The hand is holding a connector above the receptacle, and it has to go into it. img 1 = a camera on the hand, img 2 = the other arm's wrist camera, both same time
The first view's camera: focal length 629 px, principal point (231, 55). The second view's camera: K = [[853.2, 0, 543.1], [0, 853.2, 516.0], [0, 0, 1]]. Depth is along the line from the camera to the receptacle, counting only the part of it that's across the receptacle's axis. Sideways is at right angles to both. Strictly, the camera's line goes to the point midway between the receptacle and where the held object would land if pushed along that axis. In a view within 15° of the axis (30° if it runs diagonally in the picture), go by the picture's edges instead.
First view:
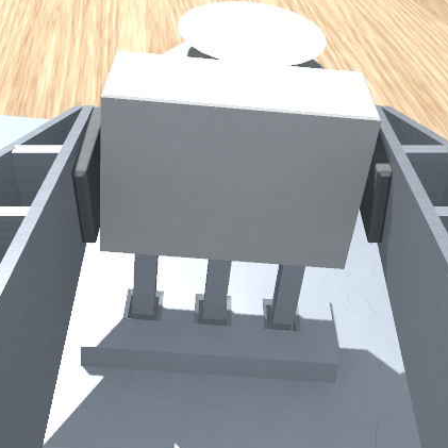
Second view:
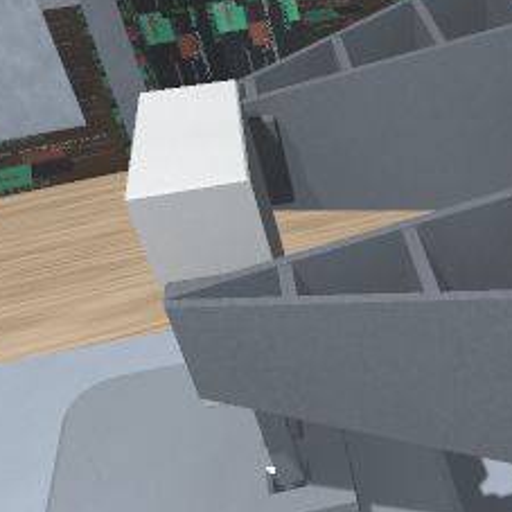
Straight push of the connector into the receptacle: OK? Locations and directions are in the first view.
Yes. It's lined up and straight, so push it straight in.
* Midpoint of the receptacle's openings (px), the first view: (213, 309)
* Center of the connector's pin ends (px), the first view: (213, 310)
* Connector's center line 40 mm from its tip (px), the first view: (237, 116)
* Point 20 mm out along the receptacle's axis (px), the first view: (224, 221)
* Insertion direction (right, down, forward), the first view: [-0.10, 0.88, 0.46]
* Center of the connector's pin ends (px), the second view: (284, 428)
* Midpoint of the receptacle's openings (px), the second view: (282, 430)
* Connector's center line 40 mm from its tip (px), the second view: (202, 177)
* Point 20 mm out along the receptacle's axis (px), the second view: (246, 318)
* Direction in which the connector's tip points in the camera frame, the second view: [0.05, 0.72, 0.69]
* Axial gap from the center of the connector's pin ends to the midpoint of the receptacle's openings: 0 mm
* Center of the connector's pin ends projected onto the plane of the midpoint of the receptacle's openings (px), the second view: (285, 429)
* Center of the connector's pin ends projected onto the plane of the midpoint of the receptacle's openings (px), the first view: (213, 311)
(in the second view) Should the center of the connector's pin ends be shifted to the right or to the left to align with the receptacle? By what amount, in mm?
0 mm
